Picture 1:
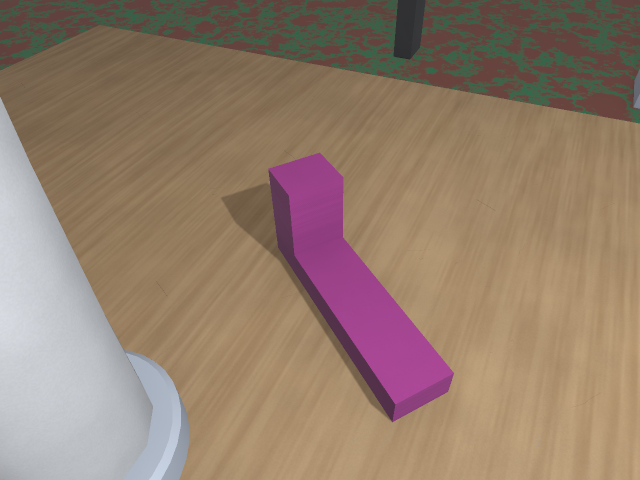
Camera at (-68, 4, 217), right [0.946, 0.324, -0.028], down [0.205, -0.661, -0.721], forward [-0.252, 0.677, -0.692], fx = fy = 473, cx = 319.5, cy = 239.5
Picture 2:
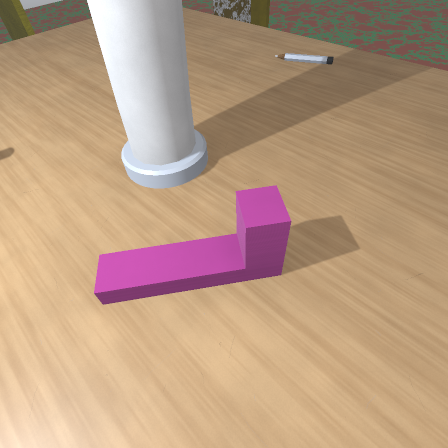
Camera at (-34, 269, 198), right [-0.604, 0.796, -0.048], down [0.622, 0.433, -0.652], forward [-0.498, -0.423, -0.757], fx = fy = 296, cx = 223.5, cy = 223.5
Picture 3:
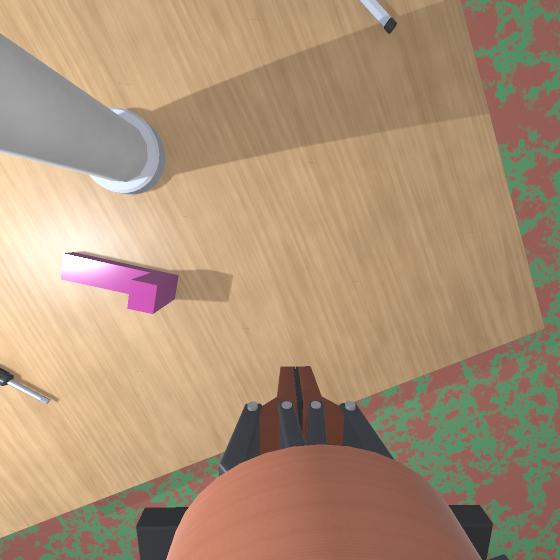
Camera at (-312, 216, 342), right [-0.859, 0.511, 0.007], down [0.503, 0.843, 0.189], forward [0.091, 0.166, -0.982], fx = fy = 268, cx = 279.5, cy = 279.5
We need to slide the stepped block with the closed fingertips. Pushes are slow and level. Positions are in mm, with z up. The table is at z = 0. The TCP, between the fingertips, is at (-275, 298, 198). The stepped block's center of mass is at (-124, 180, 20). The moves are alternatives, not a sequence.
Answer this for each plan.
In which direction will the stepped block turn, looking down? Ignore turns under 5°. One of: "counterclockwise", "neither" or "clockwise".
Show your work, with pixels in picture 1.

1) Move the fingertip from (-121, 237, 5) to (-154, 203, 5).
Center of mass: (335, 265)
Path: (366, 222) to (302, 246)
Looking along the push, its line passes 37 mm right of the center of mass.
Pushing on the right turns it counterclockwise.
Answer: counterclockwise

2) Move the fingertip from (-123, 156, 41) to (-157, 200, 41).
Center of mass: (335, 265)
Path: (322, 269) to (292, 203)
Looking along the push, its line passes 14 mm left of the center of mass.
Pushing on the left turns it clockwise.
Answer: clockwise

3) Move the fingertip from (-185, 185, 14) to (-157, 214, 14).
Center of mass: (335, 265)
Path: (244, 244) to (303, 223)
Looking along the push, its line passes 47 mm left of the center of mass.
Pushing on the left turns it clockwise.
Answer: clockwise
